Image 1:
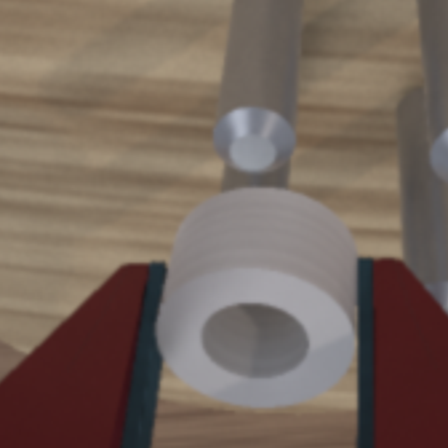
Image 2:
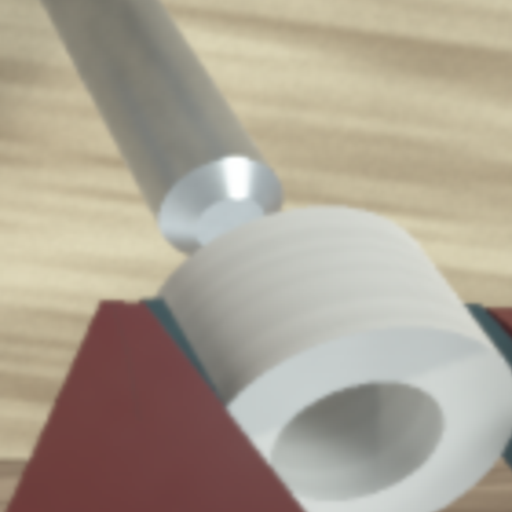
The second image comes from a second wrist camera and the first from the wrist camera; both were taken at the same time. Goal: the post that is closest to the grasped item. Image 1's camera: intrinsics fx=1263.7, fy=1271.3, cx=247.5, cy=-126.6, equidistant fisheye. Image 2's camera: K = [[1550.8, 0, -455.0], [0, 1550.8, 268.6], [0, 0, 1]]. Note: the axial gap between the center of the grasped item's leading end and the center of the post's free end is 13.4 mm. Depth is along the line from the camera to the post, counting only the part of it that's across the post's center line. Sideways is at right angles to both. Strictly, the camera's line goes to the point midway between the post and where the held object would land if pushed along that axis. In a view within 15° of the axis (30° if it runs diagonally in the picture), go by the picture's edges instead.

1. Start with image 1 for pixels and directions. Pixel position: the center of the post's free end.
[252, 152]

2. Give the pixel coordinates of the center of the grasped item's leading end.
[265, 257]

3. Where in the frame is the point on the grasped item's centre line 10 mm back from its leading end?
[256, 330]

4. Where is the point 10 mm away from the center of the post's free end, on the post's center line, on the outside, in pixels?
[246, 216]

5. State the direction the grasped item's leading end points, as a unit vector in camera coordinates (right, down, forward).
[0.10, -0.41, 0.91]

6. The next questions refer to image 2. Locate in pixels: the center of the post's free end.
[229, 224]

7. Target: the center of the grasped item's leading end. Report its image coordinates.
[280, 316]

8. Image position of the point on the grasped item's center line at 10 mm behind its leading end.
[346, 426]

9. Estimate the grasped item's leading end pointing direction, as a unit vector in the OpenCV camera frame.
[-0.01, -0.62, 0.79]

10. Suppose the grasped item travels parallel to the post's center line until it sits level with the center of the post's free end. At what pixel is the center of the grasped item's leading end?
[211, 197]

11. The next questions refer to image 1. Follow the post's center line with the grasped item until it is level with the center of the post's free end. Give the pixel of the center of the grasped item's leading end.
[273, 169]

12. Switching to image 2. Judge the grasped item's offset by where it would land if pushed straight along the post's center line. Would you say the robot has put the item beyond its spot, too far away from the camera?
No

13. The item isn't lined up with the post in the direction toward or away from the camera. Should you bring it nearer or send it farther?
Farther

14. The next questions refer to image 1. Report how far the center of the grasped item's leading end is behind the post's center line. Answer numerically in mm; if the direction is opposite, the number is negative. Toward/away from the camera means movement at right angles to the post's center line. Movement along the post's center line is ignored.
1.9

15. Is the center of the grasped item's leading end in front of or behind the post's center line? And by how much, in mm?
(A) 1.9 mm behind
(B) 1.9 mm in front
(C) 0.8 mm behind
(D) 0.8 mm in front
A
